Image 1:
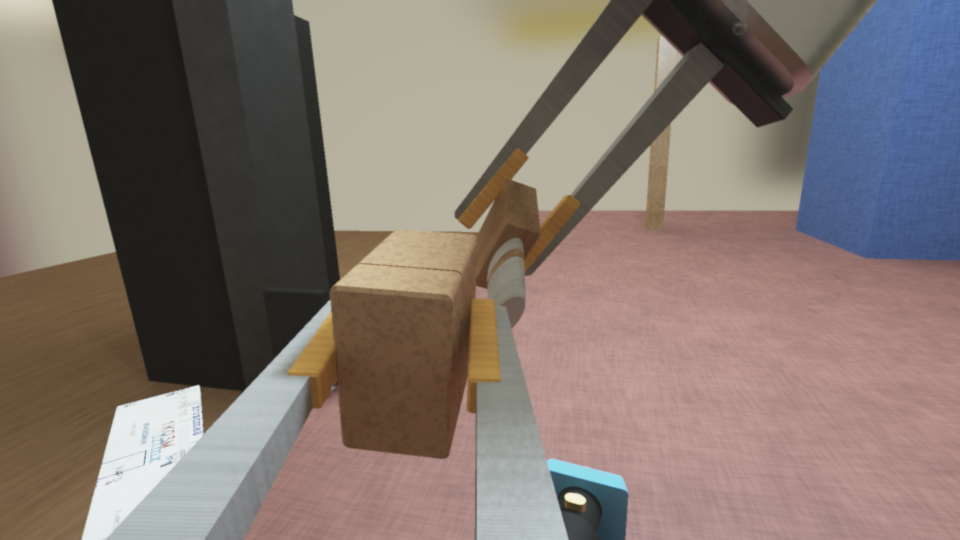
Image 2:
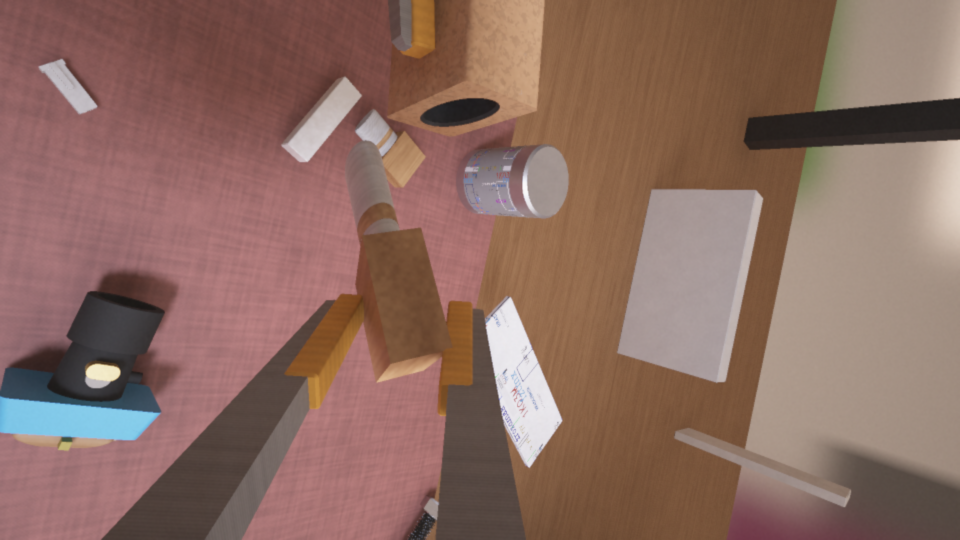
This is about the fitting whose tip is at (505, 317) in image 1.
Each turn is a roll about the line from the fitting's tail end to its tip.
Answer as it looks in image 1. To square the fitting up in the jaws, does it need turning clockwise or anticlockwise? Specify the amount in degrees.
clockwise, 14°

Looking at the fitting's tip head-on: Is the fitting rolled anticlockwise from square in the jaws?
yes

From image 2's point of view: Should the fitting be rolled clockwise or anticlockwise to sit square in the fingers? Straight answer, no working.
anticlockwise

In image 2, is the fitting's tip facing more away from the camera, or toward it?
away

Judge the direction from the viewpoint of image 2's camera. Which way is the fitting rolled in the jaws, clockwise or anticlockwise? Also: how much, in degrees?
clockwise, 14°
